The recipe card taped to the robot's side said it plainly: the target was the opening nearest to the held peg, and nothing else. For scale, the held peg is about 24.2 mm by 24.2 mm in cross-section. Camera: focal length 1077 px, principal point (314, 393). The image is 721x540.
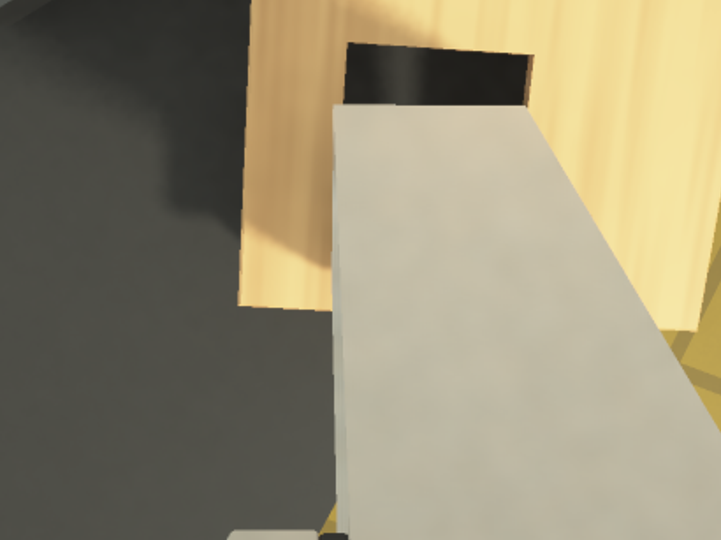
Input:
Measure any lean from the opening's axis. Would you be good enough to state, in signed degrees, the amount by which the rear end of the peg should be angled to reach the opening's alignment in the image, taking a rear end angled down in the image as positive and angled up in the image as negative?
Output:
-13°
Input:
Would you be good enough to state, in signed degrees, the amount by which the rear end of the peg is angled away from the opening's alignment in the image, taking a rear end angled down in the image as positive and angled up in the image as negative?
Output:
+13°
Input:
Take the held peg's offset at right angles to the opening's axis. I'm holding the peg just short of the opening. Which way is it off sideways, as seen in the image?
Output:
Left.
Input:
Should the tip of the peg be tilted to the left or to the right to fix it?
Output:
The tip should be tilted to the left.
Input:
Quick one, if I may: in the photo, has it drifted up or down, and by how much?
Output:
Down, 6.3 mm
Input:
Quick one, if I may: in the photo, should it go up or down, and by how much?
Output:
Up, 6.3 mm
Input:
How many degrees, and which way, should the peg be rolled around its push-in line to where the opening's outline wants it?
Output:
4° clockwise.
